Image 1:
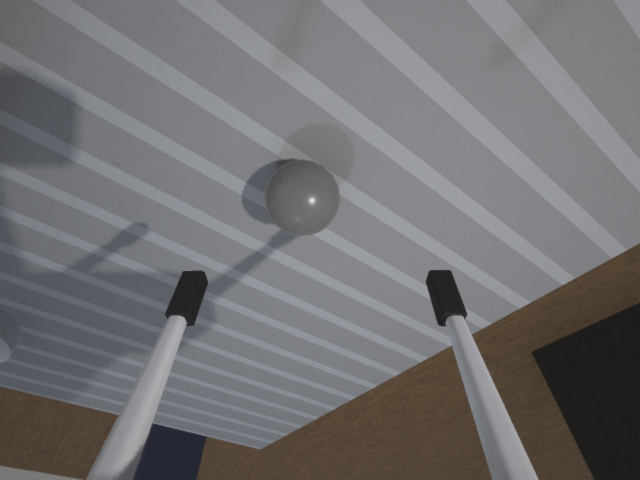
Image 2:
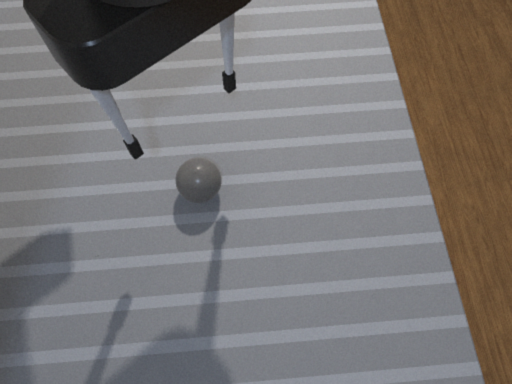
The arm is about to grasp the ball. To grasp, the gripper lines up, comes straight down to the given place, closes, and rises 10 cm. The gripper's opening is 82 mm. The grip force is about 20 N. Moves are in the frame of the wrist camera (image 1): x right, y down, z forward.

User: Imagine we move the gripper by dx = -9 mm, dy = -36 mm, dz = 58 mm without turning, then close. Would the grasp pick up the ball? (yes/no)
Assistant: yes

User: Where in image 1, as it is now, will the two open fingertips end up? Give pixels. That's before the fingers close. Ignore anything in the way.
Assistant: [226, 199] and [377, 198]
